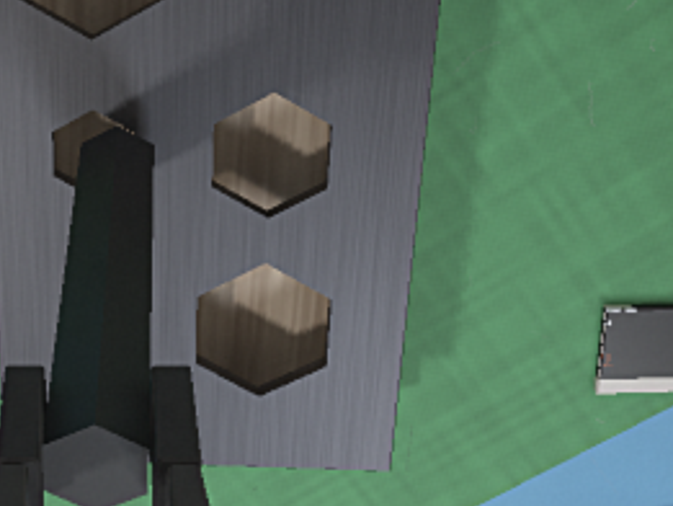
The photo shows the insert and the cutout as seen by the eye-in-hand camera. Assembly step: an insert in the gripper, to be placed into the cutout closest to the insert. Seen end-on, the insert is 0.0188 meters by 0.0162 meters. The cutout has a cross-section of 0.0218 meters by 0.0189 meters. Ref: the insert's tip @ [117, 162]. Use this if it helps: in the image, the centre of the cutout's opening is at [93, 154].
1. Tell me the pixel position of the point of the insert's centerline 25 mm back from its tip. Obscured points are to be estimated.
[113, 223]
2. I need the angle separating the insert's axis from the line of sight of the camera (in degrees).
30
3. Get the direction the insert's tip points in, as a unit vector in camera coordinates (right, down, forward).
[0.05, -0.53, 0.85]
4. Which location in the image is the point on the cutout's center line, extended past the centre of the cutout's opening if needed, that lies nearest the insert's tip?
[91, 165]
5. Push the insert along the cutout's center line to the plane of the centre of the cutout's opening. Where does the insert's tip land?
[119, 151]
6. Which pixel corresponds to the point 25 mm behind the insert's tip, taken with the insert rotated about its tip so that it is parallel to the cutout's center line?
[110, 206]
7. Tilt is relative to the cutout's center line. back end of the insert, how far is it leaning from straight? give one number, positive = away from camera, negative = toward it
+9°
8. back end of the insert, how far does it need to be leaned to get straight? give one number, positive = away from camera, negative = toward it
-9°
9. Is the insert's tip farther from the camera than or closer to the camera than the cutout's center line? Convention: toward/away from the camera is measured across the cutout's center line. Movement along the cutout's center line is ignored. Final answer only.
Closer
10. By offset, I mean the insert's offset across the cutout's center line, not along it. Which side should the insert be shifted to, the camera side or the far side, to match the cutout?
The far side, 1.9 mm.
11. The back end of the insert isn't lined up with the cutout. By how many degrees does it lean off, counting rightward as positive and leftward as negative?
+3°
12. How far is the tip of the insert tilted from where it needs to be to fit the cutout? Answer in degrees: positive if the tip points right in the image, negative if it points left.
-3°
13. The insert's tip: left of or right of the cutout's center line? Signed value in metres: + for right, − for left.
0.0057
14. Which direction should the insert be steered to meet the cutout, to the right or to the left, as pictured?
It should be steered to the left.
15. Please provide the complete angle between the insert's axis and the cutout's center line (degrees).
9
